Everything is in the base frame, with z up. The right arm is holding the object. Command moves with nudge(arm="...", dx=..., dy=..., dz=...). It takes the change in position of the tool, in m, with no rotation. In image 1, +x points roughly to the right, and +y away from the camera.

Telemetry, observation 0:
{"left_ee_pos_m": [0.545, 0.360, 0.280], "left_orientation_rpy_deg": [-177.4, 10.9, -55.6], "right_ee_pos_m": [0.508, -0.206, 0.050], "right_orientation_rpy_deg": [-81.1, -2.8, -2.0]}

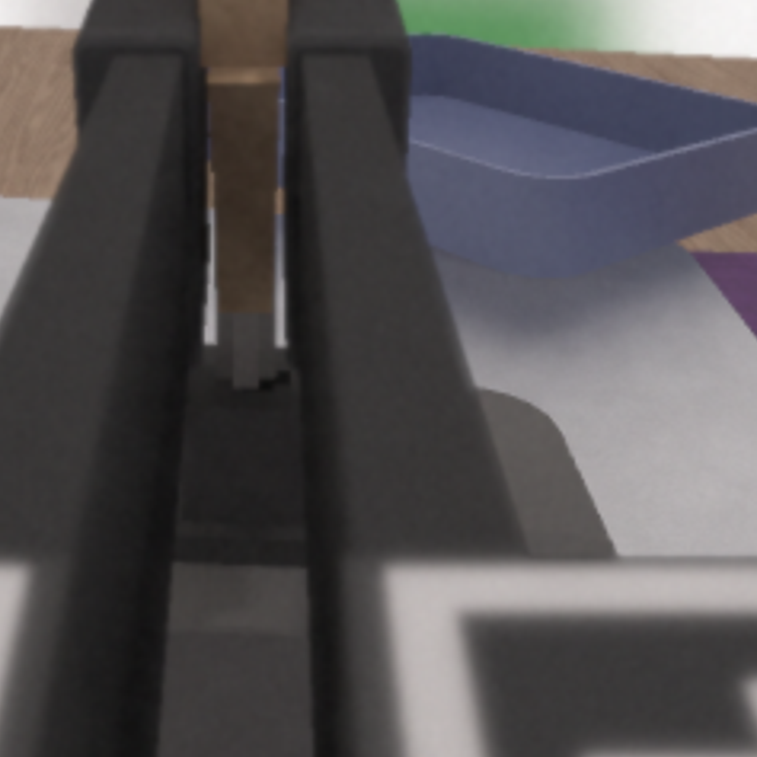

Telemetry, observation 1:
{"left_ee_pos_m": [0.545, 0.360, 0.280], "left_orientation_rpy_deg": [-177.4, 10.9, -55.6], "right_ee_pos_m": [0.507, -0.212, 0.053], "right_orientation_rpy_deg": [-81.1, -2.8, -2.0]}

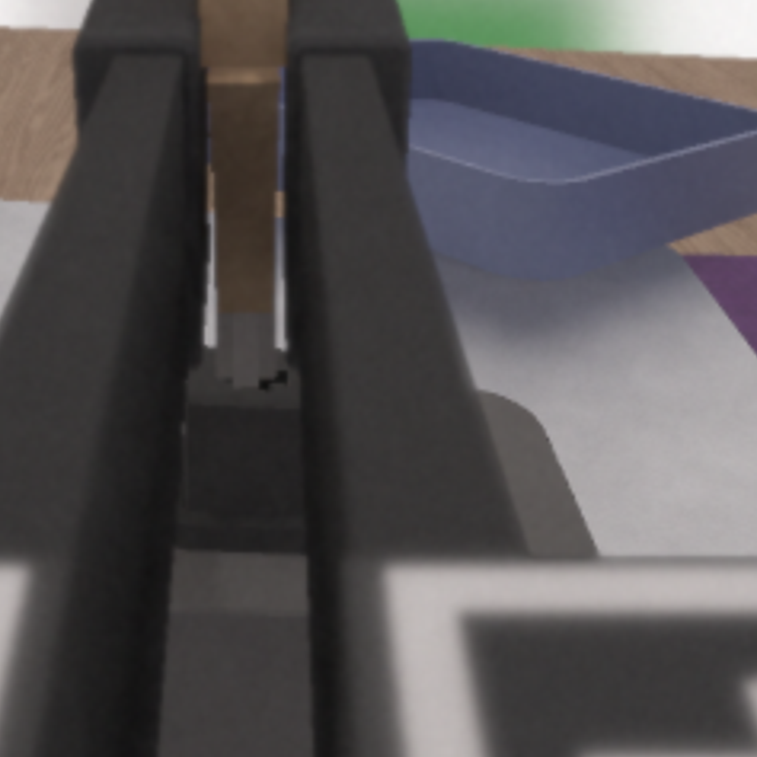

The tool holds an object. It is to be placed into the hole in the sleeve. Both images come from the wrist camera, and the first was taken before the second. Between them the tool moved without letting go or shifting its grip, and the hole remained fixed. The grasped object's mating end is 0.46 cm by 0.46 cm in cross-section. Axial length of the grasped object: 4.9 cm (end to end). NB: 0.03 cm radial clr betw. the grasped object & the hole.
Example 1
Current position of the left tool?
[0.545, 0.360, 0.280]
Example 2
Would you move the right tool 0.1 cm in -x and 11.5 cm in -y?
nudge(arm="right", dx=-0.001, dy=-0.115, dz=0.000)
